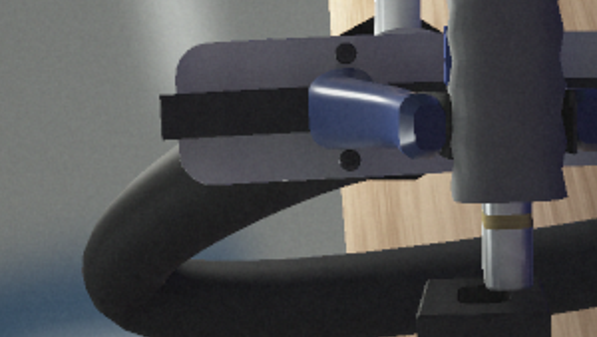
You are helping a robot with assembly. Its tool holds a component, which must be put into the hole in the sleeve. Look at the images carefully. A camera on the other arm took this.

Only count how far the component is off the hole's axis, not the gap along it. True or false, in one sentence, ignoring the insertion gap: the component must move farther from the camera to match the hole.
True, it must move farther from the camera.
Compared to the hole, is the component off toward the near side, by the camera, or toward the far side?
Toward the near side, 1.6 mm.
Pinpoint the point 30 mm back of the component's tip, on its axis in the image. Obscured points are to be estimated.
(501, 31)
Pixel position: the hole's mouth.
(483, 294)
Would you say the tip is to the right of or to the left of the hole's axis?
Right
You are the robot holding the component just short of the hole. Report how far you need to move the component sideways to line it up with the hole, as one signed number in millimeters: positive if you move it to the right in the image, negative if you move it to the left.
-3.1 mm
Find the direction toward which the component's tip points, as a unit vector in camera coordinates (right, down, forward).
[0.03, 0.99, 0.13]
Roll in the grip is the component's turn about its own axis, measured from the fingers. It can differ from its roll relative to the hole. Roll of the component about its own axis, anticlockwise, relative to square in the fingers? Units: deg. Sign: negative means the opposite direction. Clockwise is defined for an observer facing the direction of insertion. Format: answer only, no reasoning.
-7
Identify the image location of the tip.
(508, 282)
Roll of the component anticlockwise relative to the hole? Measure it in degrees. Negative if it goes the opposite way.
4
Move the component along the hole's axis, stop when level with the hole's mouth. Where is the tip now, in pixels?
(508, 297)
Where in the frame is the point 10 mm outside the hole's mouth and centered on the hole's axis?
(480, 214)
